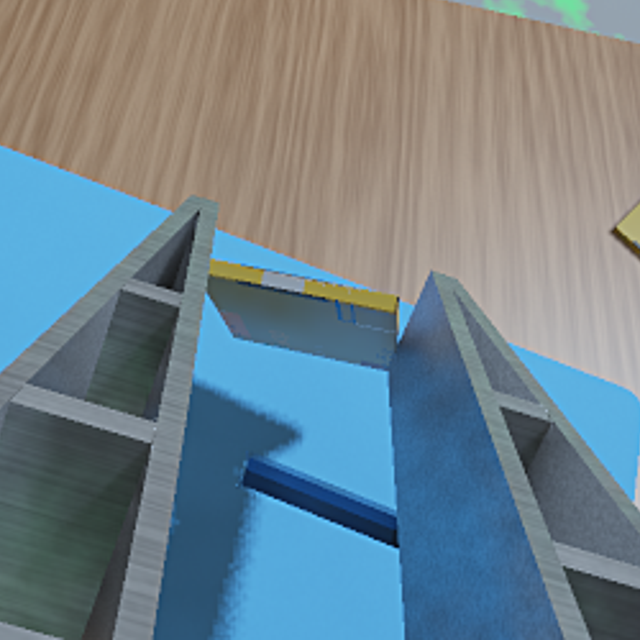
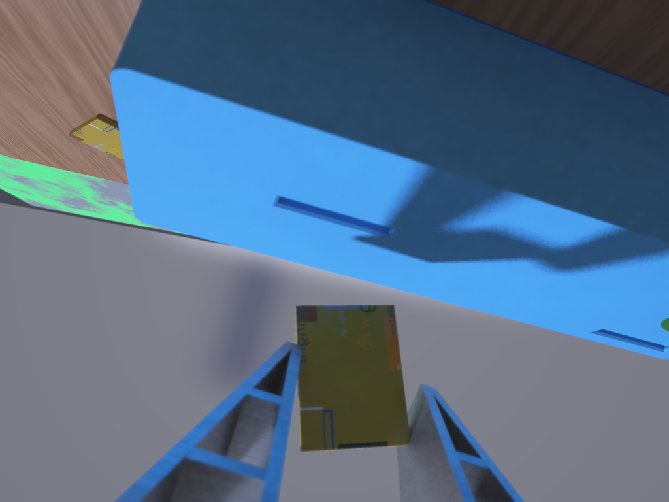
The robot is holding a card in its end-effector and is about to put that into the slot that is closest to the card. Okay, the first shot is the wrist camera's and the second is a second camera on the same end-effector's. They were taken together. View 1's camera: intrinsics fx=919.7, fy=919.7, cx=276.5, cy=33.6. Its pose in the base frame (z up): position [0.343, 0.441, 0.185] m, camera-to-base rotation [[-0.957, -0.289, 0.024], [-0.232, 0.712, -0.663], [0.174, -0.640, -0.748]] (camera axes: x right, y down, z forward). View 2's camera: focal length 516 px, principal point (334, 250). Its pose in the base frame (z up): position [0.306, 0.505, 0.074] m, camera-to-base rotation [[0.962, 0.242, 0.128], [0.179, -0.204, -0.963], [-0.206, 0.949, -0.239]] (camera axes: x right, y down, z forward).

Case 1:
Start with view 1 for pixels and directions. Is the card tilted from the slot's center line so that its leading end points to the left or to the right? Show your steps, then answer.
Leading end at (315, 348)
30 mm back along its center line: (296, 288)
If it were straight, that would be at (355, 286)
The difference has a component of 58.3 px to the left
At about 8.37 px/mm, that's 58.3 / 8.37 = 7.0 mm
Its rear end leans asin(7.0 / 30) = 13° that way, so its leading end points to the right
So: right

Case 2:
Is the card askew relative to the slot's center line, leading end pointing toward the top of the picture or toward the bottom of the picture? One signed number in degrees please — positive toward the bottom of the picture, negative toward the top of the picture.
0

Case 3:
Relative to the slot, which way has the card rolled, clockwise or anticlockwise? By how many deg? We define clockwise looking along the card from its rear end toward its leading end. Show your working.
Across its leading end, its midline runs from (235, 331) to (397, 366)
Matched to the slot, that would run from (238, 322) to (395, 375)
So it's rolled about 6° anticlockwise
So: 6° anticlockwise

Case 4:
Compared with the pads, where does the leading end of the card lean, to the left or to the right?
right

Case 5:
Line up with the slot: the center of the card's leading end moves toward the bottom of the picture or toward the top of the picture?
down

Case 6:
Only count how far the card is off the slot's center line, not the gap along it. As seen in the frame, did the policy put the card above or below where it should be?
Above
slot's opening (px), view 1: (327, 503)
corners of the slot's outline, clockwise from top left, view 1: (250, 456), (414, 523), (407, 552), (241, 484)
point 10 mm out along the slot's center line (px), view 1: (340, 496)
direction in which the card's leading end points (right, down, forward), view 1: [0.11, 0.52, 0.85]
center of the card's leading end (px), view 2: (345, 306)
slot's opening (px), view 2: (335, 218)
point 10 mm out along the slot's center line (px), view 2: (327, 260)
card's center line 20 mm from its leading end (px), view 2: (351, 391)
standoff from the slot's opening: 13.7 mm
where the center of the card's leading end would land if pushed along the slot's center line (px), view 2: (353, 254)
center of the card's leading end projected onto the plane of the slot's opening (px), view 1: (301, 369)
